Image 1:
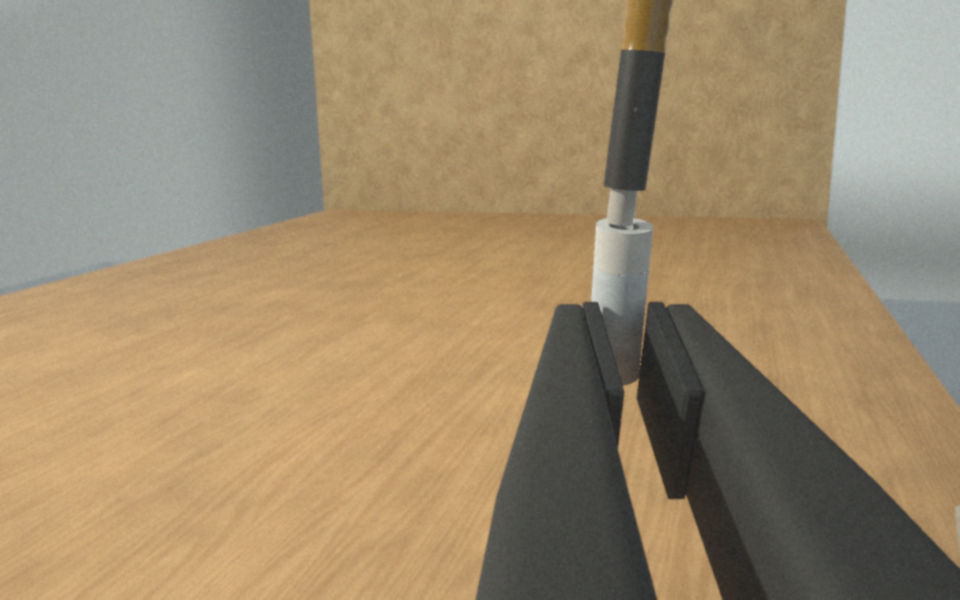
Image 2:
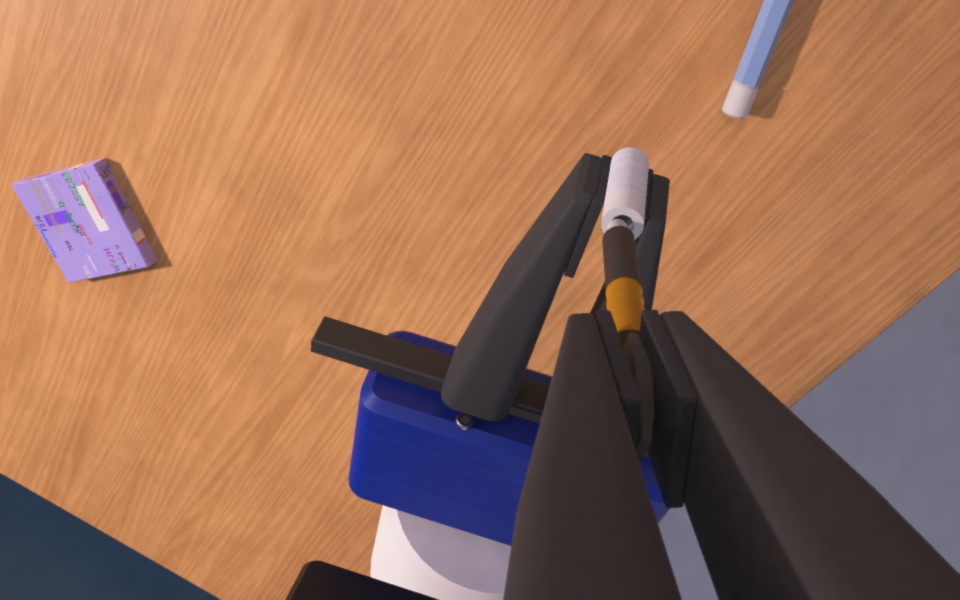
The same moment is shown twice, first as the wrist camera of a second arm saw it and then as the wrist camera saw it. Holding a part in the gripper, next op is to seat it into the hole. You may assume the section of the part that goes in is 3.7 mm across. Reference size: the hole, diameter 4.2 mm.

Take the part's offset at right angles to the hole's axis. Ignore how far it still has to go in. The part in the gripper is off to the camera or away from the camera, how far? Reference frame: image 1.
To the camera, 0.7 mm.
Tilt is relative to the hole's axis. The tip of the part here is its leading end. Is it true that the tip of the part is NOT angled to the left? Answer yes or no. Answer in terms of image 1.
no
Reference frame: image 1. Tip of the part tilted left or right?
Left
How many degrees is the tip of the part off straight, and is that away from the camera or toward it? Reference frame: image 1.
8°, toward the camera
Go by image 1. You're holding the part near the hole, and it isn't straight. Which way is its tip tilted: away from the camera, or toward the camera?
toward
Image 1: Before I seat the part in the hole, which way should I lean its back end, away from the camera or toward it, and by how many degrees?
Toward the camera, by 8 degrees.
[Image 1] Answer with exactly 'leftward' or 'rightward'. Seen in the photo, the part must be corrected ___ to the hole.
rightward
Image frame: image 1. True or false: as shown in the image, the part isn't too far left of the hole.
False
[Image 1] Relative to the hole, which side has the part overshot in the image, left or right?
Left
